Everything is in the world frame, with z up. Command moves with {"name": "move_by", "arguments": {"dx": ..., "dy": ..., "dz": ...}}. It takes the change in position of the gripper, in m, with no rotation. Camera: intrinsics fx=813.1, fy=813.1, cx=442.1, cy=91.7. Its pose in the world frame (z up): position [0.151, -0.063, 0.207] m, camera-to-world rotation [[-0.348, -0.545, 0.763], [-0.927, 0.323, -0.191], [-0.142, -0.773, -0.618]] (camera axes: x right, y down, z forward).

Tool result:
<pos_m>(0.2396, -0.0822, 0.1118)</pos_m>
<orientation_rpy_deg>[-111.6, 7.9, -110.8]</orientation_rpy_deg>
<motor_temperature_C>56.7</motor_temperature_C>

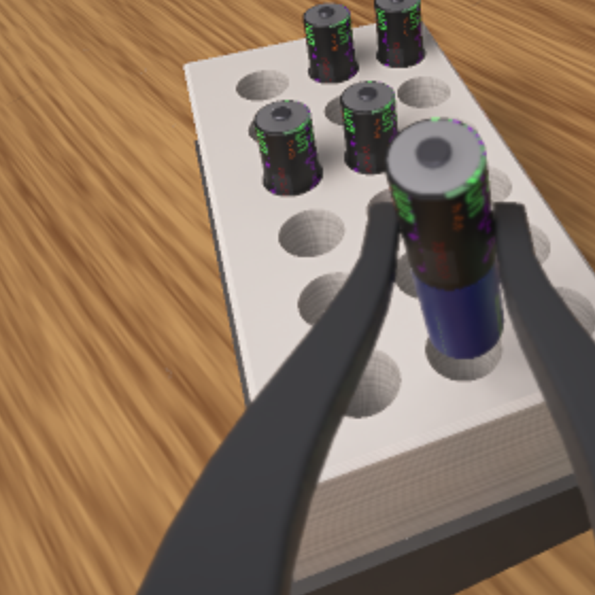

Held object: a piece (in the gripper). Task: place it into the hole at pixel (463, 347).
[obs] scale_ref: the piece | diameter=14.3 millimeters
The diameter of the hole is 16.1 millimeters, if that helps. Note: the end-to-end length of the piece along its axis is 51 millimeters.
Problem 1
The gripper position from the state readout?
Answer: (0.2396, -0.0822, 0.1118)
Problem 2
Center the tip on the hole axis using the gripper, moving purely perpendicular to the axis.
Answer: {"name": "move_by", "arguments": {"dx": 0.0099, "dy": -0.0033, "dz": -0.0004}}
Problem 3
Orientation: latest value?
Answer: [-111.6, 7.9, -110.8]
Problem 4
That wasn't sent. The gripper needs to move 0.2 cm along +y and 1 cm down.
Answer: {"name": "move_by", "arguments": {"dx": 0.0000, "dy": 0.0020, "dz": -0.0100}}
